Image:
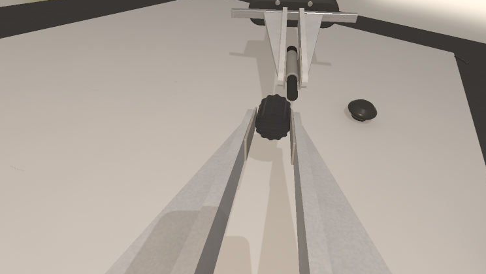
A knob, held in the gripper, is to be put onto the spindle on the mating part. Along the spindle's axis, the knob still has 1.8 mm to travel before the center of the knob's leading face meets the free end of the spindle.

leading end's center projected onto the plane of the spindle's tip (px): (275, 106)

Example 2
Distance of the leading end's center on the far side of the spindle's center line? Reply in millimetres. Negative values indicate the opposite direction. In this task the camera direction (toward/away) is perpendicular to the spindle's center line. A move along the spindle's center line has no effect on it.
8.2

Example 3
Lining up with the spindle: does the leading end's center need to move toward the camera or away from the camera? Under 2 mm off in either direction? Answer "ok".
toward
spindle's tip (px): (292, 96)
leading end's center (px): (275, 107)
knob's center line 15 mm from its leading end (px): (272, 121)

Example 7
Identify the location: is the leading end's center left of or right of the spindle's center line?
left

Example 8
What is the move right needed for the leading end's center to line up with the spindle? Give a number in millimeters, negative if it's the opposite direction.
10.7
